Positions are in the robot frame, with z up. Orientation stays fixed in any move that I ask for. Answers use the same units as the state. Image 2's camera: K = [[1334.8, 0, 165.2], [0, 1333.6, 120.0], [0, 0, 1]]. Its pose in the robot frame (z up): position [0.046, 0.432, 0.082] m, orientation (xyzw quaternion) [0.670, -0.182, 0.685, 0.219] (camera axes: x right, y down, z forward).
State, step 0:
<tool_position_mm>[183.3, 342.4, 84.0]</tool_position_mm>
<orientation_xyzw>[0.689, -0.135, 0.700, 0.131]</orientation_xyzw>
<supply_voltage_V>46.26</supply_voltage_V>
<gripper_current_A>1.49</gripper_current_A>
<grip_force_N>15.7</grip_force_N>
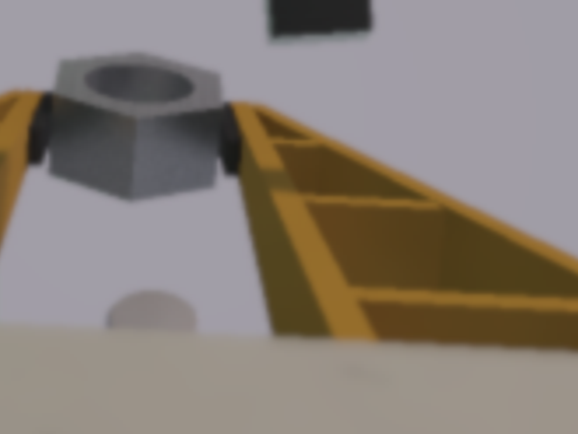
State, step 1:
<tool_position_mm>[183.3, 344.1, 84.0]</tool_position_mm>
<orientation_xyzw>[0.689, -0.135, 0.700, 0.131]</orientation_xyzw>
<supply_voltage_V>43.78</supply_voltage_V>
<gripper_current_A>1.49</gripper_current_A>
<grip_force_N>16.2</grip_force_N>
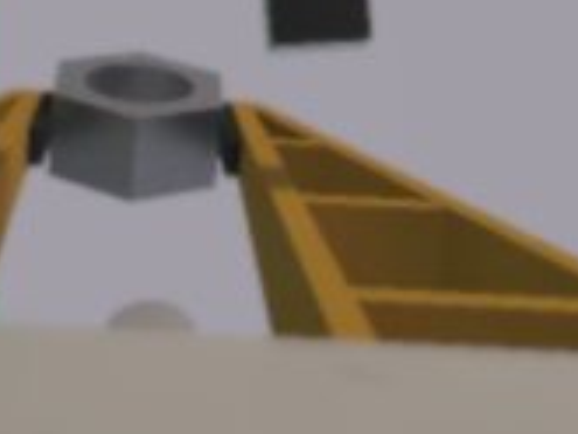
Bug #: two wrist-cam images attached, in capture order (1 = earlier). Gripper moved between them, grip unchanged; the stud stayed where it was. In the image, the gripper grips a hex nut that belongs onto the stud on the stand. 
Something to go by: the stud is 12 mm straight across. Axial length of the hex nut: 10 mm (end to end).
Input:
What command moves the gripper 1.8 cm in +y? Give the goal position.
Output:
[183.3, 362.1, 84.0]

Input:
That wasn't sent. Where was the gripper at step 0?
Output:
[183.3, 342.4, 84.0]

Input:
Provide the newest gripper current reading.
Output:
1.49 A
